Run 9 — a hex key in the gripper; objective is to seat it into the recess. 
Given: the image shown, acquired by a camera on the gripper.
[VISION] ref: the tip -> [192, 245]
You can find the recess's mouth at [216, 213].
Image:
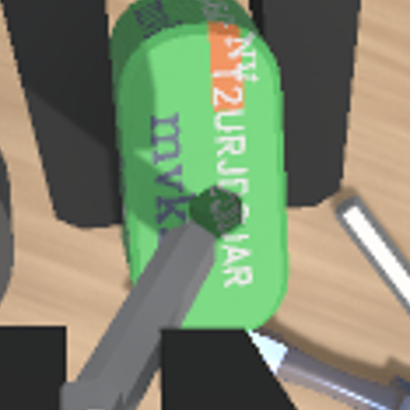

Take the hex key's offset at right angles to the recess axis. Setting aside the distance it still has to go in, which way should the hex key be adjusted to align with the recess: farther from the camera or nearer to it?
Nearer
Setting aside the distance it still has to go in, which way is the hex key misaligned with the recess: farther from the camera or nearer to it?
Farther
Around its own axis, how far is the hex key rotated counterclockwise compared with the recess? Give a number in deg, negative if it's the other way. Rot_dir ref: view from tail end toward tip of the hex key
-4
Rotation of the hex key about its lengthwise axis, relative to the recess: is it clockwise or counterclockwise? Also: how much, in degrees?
Clockwise, 4°
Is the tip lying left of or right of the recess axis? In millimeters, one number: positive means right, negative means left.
-4
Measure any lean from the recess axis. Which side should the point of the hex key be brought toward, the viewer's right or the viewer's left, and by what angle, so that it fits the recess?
The viewer's left, 20°
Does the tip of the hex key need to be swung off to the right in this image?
No.
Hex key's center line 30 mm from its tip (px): [117, 375]
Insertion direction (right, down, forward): [-0.10, -0.26, 0.96]
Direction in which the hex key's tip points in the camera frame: [0.27, -0.26, 0.93]
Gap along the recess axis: 3 mm
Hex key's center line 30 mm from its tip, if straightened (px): [234, 376]
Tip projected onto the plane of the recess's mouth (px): [187, 232]
